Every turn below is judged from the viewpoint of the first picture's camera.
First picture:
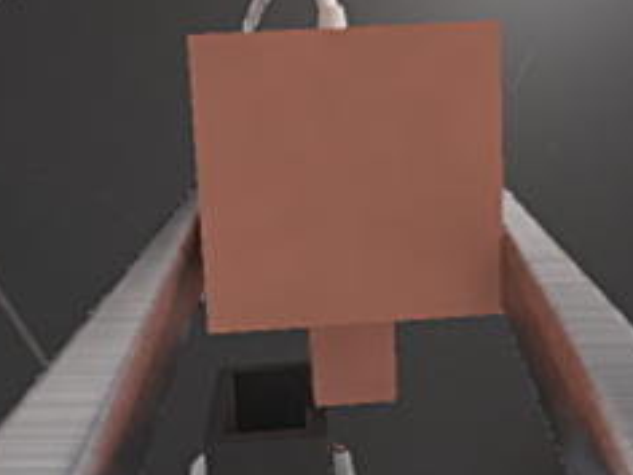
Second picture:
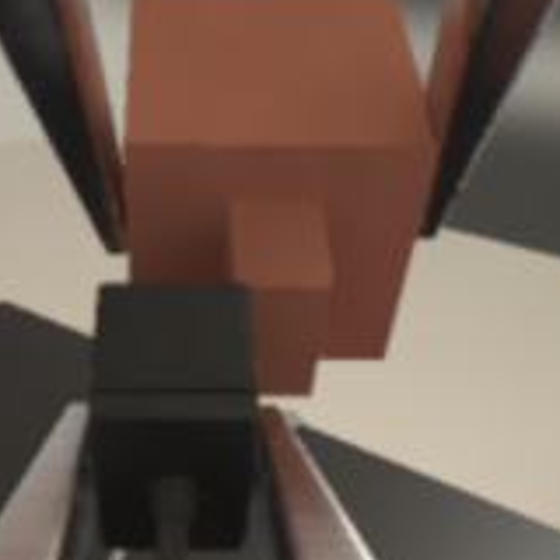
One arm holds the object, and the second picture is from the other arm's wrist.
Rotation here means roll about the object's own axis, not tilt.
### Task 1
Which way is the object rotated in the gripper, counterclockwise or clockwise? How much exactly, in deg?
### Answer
5° counterclockwise

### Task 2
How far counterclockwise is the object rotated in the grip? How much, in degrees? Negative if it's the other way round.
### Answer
5
